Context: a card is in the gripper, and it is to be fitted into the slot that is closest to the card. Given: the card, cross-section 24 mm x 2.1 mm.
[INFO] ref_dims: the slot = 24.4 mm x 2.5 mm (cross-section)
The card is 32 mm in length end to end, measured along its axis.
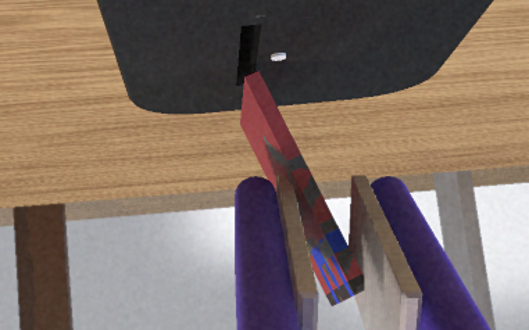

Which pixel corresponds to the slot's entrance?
(247,58)
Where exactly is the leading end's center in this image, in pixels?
(247,98)
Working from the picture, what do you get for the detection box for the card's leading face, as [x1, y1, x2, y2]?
[239, 69, 258, 123]
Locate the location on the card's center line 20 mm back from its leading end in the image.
(310,221)
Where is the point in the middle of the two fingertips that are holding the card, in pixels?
(319,224)
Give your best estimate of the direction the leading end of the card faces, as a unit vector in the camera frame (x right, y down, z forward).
[-0.43, -0.88, 0.18]
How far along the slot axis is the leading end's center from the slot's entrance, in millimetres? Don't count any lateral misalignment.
2 mm
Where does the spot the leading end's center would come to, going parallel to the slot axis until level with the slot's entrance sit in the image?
(246,88)
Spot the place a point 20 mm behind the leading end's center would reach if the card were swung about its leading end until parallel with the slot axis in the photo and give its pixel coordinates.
(262,234)
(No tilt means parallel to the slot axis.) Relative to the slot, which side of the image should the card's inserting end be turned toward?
Right
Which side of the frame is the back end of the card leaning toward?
Right
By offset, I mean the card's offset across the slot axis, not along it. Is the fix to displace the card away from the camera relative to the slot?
No
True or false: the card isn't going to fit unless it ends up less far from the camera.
True
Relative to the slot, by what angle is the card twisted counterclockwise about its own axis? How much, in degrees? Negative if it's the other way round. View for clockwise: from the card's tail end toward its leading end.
0
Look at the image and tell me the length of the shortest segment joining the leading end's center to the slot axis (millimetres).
14
